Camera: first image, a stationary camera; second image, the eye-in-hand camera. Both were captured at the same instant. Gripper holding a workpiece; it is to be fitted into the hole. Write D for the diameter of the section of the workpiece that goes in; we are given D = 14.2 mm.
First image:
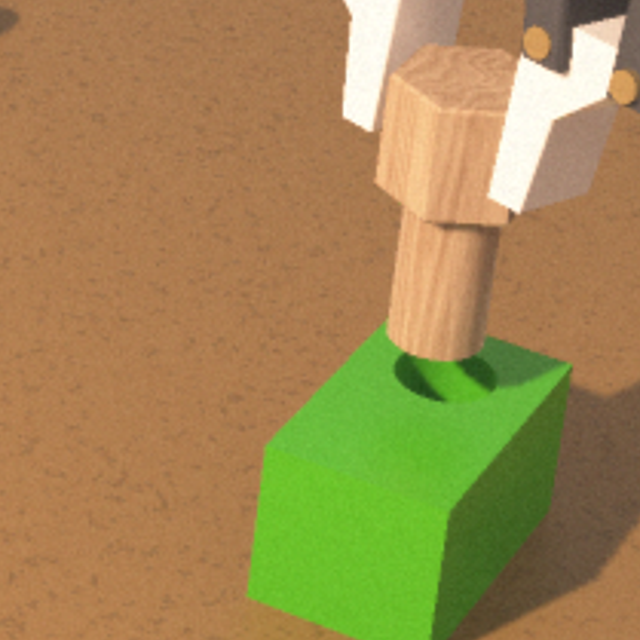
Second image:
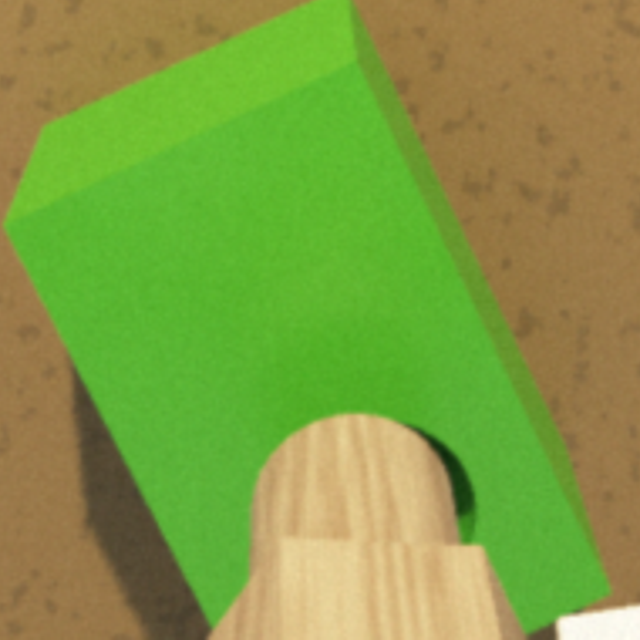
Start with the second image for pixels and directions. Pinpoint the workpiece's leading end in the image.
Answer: (352, 510)
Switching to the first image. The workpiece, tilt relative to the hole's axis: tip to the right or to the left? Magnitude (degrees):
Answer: 0.0°
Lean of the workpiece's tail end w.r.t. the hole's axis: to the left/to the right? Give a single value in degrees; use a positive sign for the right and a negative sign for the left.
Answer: 0.0
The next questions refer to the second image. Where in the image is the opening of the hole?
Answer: (374, 516)
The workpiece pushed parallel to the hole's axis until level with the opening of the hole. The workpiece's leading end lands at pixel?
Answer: (348, 450)
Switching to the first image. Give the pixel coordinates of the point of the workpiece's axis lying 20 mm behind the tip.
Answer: (452, 213)
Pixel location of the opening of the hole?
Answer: (445, 374)
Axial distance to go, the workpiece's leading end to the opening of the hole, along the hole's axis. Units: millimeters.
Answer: 9.5 mm
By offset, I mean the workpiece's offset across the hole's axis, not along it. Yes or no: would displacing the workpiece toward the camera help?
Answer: No
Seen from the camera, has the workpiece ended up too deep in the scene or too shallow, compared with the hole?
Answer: Too shallow
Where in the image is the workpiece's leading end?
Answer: (435, 334)
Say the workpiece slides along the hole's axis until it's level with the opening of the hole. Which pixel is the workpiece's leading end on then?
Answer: (427, 390)
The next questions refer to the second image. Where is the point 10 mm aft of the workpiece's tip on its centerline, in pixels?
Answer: (357, 581)
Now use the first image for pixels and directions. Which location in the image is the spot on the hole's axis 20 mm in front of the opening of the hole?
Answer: (462, 255)
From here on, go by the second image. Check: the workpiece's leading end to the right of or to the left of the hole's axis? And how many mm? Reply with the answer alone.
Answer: Left, 1.6 mm
